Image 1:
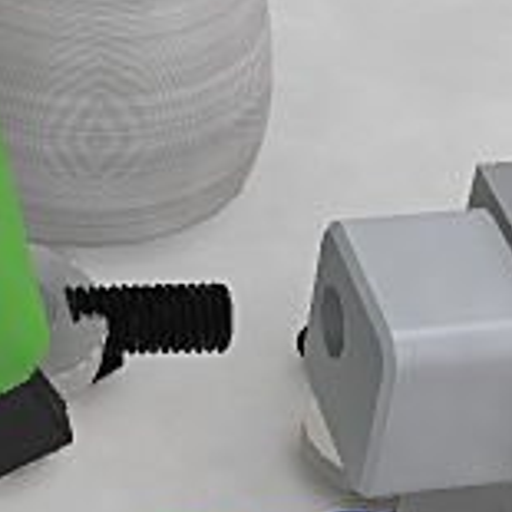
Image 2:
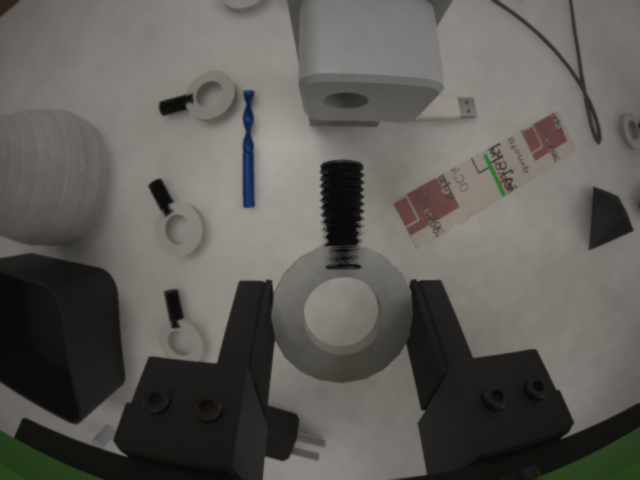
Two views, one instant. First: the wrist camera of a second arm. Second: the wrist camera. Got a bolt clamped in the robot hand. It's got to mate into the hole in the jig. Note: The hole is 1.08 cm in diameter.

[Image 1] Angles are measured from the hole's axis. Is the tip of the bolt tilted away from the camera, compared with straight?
Yes

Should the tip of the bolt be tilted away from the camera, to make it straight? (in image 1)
No

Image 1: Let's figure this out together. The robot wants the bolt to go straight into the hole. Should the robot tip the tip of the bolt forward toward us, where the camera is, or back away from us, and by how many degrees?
Forward toward us, 4 degrees.

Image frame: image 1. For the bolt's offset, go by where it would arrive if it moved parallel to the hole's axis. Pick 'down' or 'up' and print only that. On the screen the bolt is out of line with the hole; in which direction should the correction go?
down

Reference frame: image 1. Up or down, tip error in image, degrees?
Down 4°
